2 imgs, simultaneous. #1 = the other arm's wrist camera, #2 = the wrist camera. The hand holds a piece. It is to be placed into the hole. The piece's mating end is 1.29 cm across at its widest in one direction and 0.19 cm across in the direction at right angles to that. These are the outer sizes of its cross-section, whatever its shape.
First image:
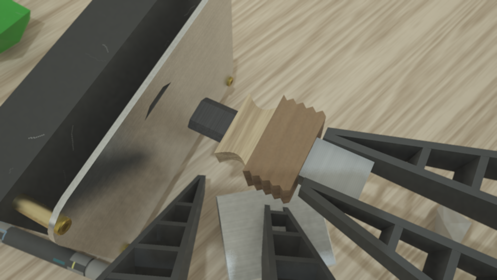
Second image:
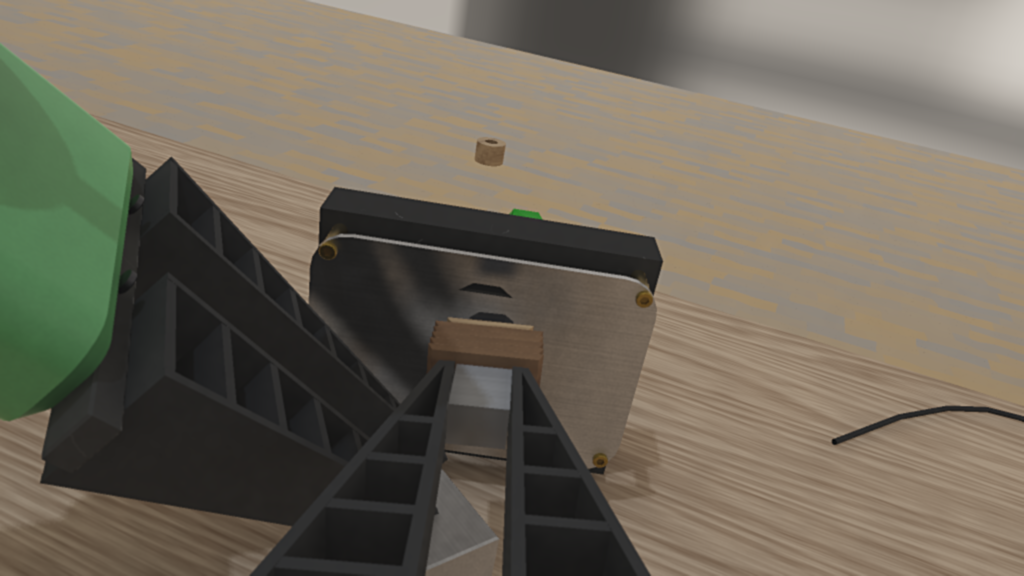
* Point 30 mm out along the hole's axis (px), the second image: (480, 340)
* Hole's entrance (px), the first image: (157, 98)
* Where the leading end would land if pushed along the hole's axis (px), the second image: (494, 294)
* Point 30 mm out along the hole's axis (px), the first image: (234, 135)
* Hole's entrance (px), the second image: (486, 289)
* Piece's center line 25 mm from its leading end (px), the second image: (486, 354)
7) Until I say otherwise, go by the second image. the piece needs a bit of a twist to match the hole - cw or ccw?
cw
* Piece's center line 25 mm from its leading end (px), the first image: (260, 140)
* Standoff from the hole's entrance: 1.36 cm
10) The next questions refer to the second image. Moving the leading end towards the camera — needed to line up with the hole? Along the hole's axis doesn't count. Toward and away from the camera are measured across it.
Yes
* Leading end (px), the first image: (196, 110)
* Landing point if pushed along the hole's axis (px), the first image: (162, 94)
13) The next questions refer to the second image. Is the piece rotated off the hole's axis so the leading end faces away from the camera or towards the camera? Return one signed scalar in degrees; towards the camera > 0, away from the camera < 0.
-5.5
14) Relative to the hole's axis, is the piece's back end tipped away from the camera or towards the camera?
Towards
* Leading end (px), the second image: (491, 315)
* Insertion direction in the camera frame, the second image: [0.03, -0.46, 0.89]
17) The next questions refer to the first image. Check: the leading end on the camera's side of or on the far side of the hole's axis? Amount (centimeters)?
0.20 cm to the far side
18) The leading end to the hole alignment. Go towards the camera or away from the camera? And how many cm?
0.20 cm towards
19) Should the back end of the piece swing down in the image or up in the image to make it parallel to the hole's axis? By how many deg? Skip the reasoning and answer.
1.0° down
